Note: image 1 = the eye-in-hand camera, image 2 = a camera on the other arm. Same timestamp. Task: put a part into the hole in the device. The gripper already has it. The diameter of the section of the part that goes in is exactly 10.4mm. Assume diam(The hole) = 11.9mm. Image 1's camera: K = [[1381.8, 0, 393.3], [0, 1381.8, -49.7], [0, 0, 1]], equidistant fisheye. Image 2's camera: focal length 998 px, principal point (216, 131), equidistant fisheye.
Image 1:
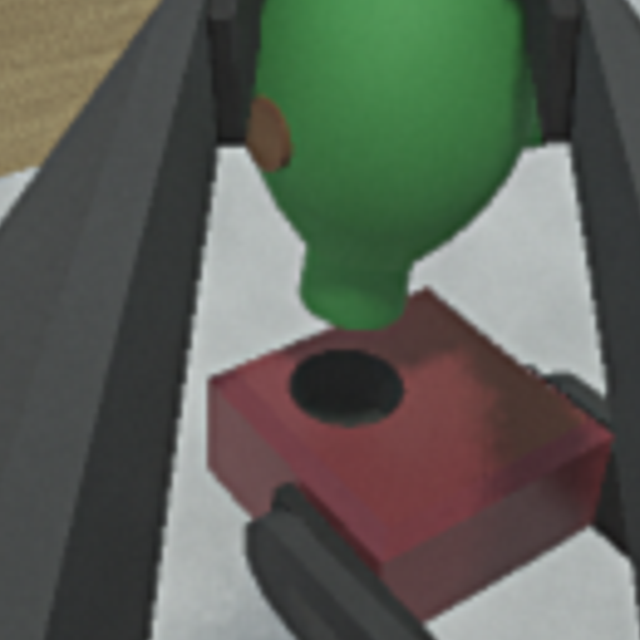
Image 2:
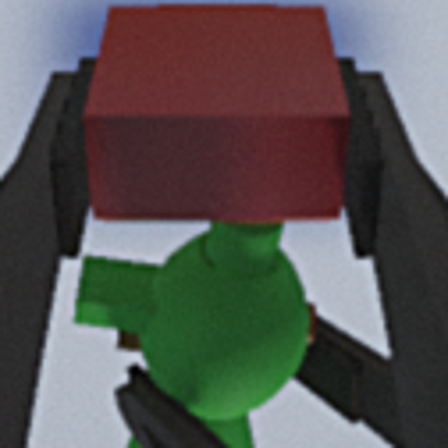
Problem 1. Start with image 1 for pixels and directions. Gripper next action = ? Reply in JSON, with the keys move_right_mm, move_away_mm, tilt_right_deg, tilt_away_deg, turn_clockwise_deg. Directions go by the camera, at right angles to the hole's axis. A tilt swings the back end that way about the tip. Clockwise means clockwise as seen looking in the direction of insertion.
{"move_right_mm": 0.1, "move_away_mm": 0.0, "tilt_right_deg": -5, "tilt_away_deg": -8, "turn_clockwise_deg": 0}
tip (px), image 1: (350, 302)
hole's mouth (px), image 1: (346, 386)
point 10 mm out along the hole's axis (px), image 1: (351, 311)
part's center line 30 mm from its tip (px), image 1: (402, 13)
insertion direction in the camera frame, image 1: [-0.07, 0.91, 0.41]
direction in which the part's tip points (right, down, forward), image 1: [-0.16, 0.94, 0.28]
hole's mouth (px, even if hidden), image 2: (250, 145)
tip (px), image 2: (249, 212)
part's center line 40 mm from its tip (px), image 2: (206, 396)
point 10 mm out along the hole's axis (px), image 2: (249, 205)
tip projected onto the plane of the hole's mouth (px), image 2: (251, 144)
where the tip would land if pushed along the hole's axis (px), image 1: (345, 387)
